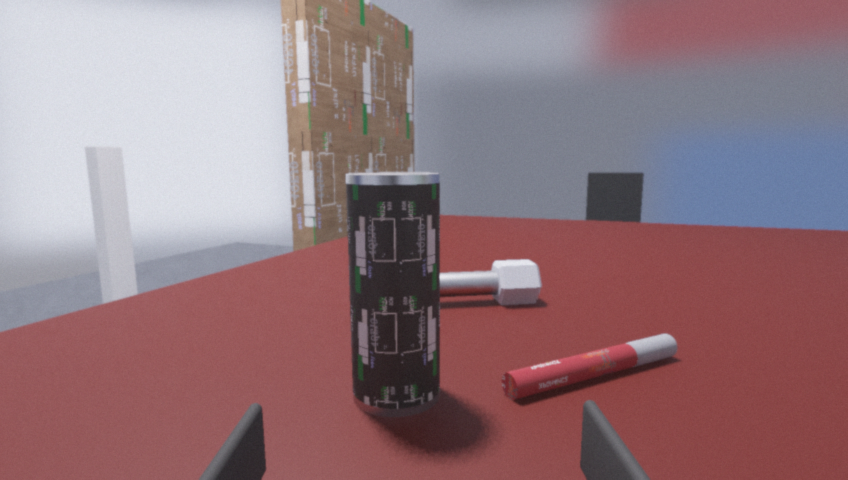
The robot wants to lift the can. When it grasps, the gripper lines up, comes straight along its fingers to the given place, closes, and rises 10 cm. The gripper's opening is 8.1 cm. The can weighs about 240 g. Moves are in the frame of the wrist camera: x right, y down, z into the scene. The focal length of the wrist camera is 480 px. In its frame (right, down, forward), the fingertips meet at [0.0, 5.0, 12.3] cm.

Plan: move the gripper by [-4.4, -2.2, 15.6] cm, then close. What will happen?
A finger hits the can on the way in.

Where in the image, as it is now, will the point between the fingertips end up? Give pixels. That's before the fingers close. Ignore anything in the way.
[348, 288]

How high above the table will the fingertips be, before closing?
6.8 cm
